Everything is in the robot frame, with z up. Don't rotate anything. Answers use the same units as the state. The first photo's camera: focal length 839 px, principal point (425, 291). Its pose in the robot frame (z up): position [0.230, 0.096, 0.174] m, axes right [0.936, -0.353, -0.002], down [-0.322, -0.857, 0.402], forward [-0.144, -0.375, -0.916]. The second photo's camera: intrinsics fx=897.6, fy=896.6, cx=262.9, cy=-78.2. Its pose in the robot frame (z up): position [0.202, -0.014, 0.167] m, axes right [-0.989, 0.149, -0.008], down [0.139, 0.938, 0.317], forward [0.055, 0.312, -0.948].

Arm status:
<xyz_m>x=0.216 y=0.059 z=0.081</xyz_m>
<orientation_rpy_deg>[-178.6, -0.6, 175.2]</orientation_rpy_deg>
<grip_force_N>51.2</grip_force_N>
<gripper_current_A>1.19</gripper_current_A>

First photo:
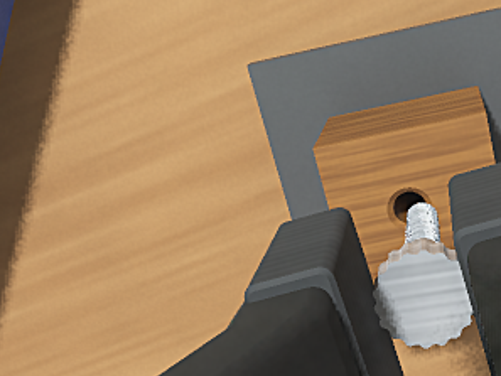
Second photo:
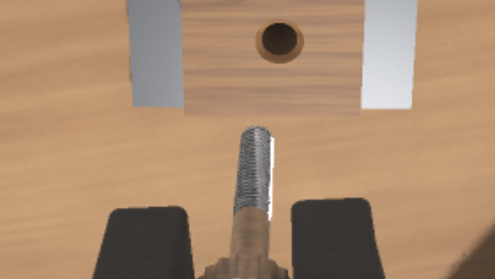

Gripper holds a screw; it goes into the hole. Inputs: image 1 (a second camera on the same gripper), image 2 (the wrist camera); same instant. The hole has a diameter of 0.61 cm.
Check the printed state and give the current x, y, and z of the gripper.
x=0.216 y=0.059 z=0.081
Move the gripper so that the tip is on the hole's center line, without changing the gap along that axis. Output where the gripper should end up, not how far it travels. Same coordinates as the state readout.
x=0.212 y=0.054 z=0.081
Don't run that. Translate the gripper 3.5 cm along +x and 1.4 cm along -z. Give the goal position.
x=0.251 y=0.059 z=0.067
